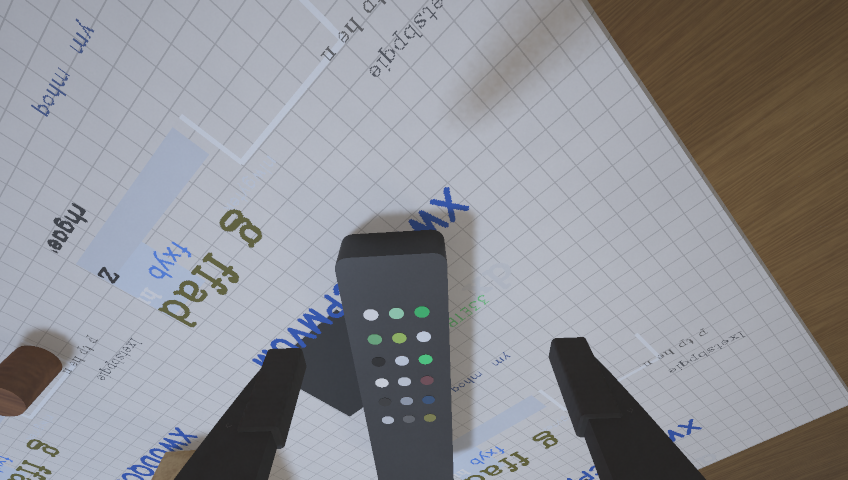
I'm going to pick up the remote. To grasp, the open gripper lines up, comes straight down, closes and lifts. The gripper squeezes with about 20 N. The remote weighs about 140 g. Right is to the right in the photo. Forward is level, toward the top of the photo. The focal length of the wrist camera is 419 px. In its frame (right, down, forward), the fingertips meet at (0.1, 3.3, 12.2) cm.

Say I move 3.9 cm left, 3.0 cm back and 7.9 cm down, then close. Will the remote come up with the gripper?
No.

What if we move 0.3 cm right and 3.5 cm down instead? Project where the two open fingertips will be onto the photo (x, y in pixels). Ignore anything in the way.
(334, 283) and (531, 275)

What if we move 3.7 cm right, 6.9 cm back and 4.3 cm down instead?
(427, 387) and (579, 382)
